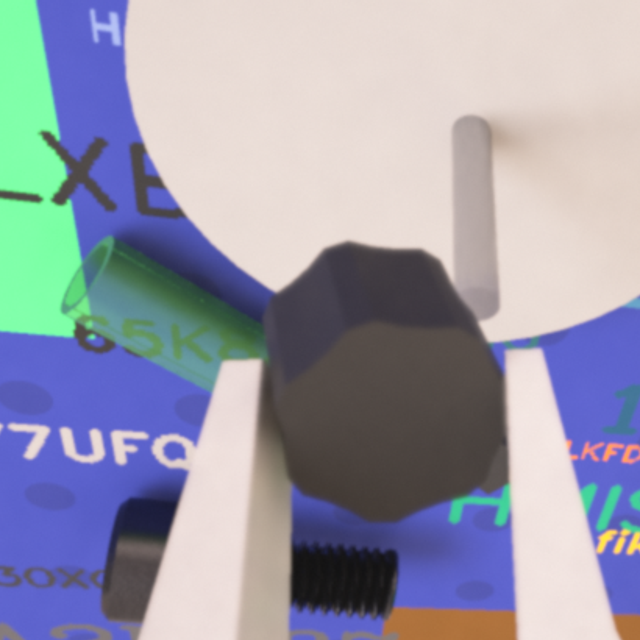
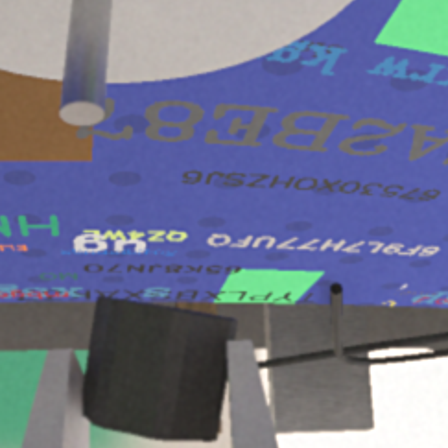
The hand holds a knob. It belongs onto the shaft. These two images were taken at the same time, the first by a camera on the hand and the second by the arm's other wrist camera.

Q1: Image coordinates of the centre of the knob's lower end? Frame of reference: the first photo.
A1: [370, 335]
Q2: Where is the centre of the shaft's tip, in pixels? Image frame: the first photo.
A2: [477, 304]
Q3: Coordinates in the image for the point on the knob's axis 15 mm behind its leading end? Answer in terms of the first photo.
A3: [391, 401]
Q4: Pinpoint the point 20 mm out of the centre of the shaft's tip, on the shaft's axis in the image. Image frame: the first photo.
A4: [480, 406]
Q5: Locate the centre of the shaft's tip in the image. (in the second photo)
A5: [82, 114]
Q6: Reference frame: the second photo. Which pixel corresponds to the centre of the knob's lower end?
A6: [169, 307]
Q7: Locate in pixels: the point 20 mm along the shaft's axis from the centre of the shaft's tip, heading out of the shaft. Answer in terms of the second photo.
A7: [75, 233]
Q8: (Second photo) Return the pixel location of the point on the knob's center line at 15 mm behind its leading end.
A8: [154, 395]
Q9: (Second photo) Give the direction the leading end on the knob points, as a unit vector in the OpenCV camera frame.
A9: [0.18, -0.98, -0.10]
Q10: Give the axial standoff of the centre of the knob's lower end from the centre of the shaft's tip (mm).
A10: 25.9 mm
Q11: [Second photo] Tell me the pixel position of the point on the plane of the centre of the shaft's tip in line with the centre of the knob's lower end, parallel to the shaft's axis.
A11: [168, 168]
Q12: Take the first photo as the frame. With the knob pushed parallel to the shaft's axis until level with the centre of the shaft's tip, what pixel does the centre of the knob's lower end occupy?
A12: [379, 197]
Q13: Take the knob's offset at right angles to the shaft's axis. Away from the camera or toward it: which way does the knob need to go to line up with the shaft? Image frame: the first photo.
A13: away
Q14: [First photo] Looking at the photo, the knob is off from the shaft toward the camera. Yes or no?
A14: Yes
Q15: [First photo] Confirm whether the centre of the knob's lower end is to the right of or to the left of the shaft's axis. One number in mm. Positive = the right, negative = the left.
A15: -13.6
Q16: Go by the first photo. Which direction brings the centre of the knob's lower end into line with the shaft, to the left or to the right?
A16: right
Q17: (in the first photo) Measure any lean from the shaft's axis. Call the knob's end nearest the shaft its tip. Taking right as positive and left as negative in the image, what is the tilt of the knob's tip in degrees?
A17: -11°
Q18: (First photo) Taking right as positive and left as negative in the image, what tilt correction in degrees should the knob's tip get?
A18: 11°
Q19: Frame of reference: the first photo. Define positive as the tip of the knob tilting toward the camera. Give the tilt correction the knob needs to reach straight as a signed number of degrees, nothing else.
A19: 17
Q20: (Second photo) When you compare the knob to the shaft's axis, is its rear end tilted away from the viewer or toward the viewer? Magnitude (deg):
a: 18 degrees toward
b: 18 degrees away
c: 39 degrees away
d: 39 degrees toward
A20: b
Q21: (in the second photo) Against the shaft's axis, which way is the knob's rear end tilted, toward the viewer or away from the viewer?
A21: away
